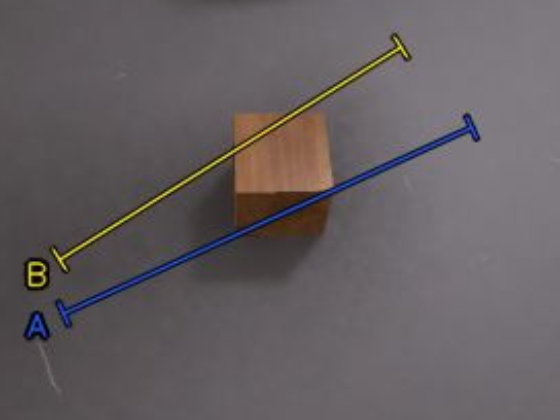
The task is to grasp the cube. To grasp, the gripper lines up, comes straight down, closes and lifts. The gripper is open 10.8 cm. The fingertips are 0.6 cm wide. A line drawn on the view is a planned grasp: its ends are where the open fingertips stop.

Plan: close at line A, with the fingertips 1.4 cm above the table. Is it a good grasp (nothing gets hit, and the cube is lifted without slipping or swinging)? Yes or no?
No
